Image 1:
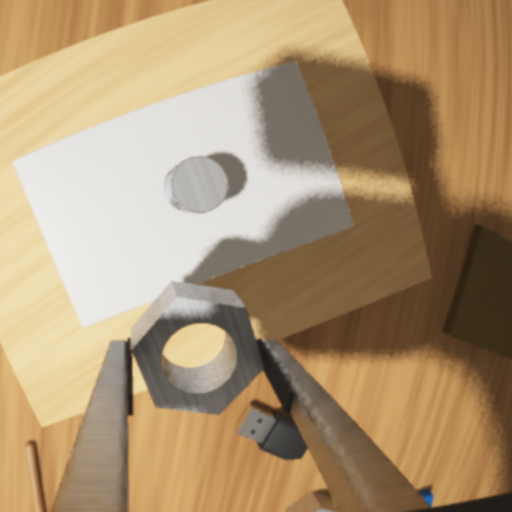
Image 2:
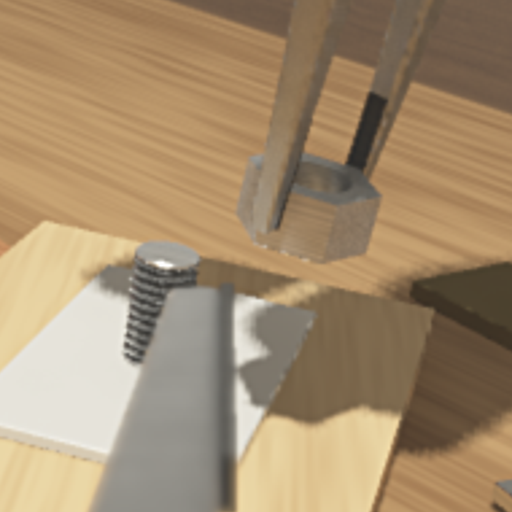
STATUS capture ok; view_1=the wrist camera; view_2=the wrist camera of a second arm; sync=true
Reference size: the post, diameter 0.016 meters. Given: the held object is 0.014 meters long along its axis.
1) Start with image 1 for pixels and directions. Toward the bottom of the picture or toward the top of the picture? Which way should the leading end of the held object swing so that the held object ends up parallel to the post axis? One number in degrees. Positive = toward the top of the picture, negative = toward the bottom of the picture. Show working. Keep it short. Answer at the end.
Leading end at (191, 336)
10 mm back along its center line: (197, 352)
If it were straight, that would be at (197, 348)
The difference has a component of 4.1 px toward the bottom of the picture
At about 4.36 px/mm, that's 4.1 / 4.36 = 0.9 mm
Its tail end leans asin(0.9 / 10) = 5° that way, so its leading end points toward the top of the picture
Final answer: -5
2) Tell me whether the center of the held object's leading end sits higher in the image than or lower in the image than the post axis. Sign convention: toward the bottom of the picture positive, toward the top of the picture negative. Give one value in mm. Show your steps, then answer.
Leading end at (191, 336), post at (200, 184)
Gap along the axis ≈ 17.6 mm
Pushed straight on, it lands at (183, 319)
Its miss has a component of 135.9 px toward the bottom of the picture
Scale that way ≈ 3.71 px/mm
Offset = 135.9 / 3.71 = 36.6 mm
Final answer: 36.6
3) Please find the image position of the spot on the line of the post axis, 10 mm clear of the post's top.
(206, 182)
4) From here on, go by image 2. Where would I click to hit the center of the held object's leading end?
(299, 234)
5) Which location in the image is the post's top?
(167, 252)
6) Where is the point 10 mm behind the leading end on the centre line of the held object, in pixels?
(311, 191)
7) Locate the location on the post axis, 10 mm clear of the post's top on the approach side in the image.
(173, 212)
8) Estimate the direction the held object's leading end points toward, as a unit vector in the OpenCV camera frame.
[-0.21, 0.87, 0.44]
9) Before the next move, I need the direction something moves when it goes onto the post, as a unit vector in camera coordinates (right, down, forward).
[-0.14, 0.91, 0.39]
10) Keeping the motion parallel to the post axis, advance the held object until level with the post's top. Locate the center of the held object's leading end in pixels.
(287, 308)
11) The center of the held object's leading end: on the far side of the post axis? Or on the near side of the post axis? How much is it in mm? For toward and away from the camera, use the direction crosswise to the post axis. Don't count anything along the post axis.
23.0 mm to the near side
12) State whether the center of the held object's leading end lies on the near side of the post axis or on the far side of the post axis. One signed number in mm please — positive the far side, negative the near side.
-23.0
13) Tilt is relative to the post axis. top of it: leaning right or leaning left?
right
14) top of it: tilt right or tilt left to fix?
left
